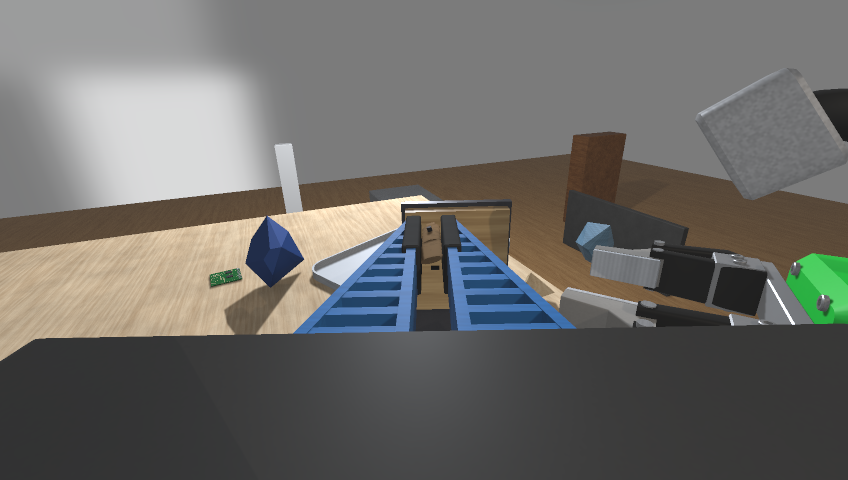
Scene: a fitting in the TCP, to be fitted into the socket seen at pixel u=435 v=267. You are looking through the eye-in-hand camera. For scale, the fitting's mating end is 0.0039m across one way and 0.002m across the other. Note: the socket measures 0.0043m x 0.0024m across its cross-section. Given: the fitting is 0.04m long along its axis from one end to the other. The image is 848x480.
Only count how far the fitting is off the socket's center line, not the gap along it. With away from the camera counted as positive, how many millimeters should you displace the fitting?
28.2 mm
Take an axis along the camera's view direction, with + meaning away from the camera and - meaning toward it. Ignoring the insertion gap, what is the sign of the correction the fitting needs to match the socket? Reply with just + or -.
+
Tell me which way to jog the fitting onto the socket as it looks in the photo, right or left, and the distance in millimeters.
Right, 1.4 millimeters
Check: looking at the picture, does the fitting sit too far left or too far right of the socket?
Too far left
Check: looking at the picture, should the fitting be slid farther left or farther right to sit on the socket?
Farther right
